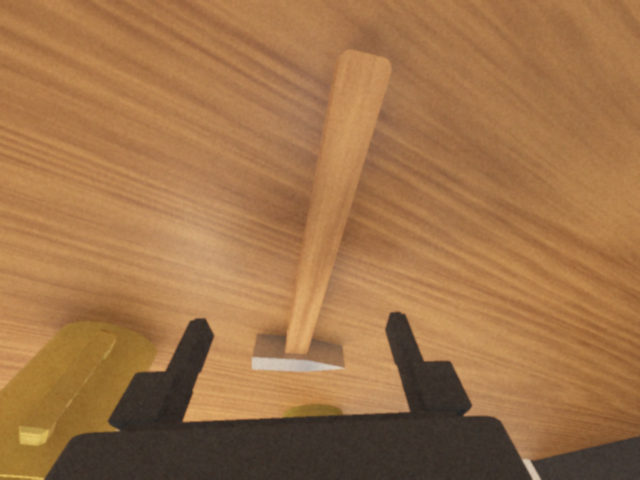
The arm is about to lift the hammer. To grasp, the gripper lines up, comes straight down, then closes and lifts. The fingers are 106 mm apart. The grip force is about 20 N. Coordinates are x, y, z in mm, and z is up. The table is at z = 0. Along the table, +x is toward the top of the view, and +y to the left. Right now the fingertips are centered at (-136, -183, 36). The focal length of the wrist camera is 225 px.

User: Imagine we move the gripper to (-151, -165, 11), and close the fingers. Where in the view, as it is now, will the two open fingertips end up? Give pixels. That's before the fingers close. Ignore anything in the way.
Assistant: (203, 309) and (349, 304)

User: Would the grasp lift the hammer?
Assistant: Yes.
